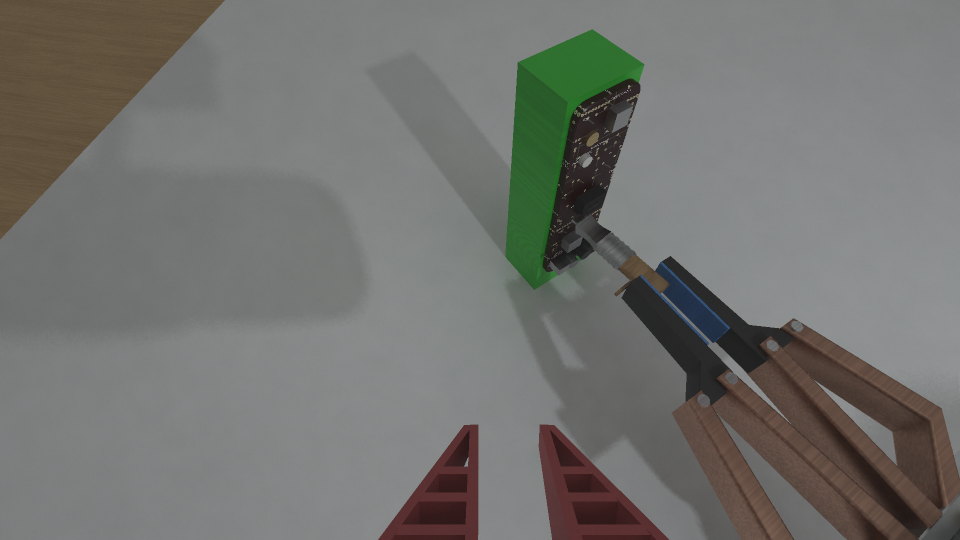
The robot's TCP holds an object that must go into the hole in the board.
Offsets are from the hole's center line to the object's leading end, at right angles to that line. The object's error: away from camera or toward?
Toward the camera.
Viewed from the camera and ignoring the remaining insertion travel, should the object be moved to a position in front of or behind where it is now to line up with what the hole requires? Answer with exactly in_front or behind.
behind
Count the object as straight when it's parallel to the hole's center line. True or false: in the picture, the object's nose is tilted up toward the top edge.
False
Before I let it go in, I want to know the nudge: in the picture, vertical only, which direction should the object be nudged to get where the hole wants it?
Up
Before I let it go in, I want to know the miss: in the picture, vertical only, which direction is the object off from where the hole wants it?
Down
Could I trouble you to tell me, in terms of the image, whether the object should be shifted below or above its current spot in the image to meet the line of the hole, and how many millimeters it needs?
Above, 10.3 mm
